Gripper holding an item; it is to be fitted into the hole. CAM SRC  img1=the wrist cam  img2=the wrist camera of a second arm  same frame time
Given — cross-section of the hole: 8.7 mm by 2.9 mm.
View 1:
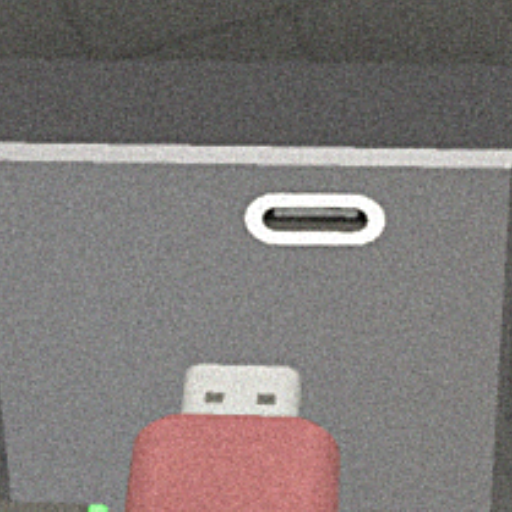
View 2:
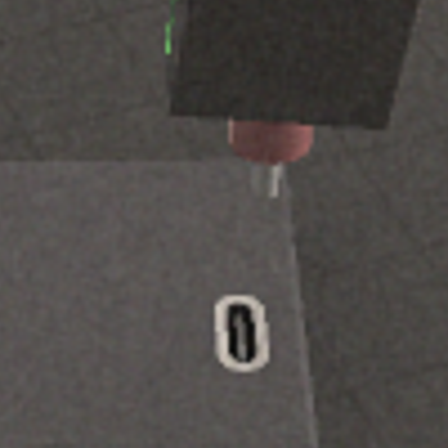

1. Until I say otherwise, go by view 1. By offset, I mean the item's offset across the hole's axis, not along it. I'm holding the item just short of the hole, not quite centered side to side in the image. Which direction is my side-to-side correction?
Rightward.
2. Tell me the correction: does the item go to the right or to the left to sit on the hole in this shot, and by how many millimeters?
To the right, 4.7 millimeters
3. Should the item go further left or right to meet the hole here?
right
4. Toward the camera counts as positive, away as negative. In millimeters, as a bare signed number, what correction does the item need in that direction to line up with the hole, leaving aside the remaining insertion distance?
-1.3
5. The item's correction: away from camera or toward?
Away from the camera.
